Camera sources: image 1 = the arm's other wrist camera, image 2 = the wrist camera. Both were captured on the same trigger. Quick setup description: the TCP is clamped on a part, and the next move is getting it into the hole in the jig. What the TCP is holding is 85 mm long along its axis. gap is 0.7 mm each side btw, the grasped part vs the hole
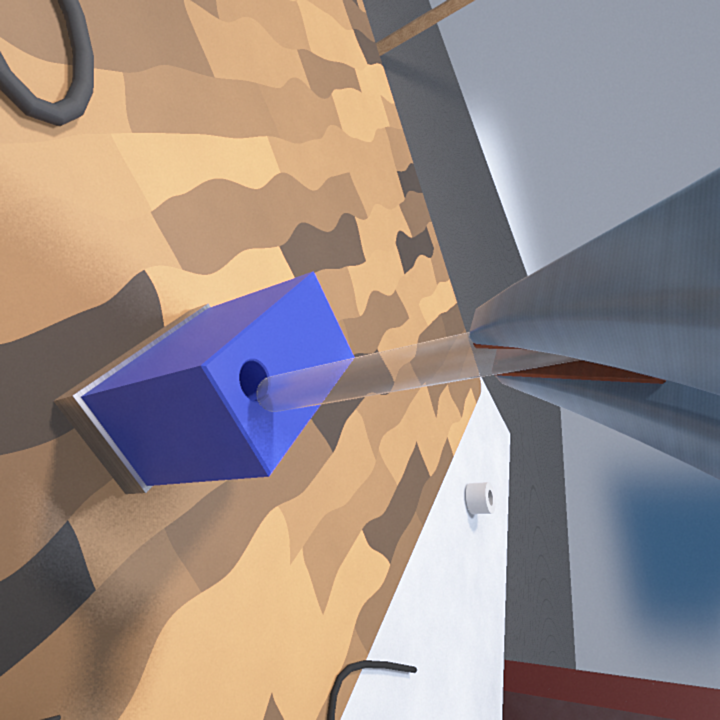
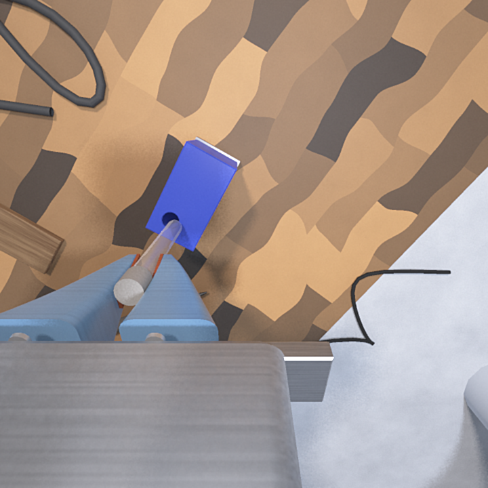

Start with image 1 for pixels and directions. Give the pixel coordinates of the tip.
[261, 396]
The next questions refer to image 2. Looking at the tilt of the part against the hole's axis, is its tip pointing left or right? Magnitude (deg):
0°
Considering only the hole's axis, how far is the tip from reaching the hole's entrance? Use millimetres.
0.2 mm
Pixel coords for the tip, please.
[175, 225]
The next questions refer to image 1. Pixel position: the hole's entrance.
[255, 380]
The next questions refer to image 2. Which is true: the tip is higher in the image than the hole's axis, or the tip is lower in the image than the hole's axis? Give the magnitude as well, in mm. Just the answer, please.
2.9 mm lower
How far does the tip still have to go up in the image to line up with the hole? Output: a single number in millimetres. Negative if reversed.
2.9
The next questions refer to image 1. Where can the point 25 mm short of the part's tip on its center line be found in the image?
[347, 379]
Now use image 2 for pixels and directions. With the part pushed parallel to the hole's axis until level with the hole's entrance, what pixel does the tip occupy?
[175, 225]
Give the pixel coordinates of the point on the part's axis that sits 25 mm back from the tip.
[166, 238]
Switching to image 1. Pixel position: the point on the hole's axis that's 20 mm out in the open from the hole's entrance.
[322, 365]
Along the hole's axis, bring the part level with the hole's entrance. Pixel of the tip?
[261, 396]
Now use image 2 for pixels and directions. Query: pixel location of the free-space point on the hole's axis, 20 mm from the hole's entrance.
[162, 230]
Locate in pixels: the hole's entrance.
[170, 220]
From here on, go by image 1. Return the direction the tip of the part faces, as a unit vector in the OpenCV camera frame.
[-0.84, 0.19, 0.51]
